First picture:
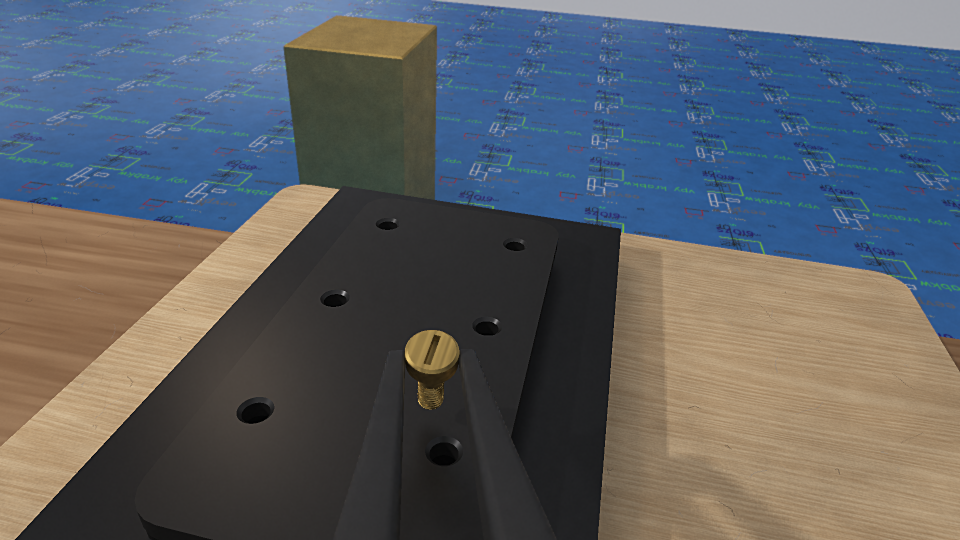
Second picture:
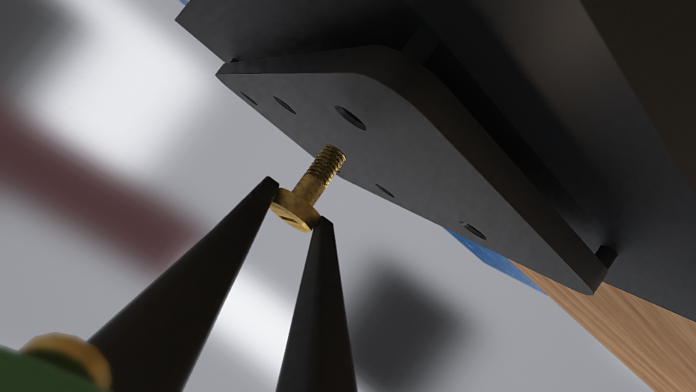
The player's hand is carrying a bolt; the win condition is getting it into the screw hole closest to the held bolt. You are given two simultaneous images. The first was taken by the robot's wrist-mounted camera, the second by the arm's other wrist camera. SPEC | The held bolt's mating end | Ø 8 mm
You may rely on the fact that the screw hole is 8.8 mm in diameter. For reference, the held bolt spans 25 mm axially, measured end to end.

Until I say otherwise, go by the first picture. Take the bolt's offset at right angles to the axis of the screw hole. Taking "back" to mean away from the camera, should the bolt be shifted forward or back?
forward

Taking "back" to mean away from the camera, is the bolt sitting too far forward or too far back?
too far back

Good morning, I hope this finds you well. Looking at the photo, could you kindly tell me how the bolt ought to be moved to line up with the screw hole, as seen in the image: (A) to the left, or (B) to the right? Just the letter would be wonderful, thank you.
B

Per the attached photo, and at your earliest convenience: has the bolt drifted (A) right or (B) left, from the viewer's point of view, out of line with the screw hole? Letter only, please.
B

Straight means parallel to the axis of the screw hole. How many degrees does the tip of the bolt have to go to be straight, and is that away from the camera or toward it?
12°, toward the camera

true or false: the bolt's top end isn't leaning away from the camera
true

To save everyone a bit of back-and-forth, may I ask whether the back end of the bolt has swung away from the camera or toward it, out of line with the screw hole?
Toward
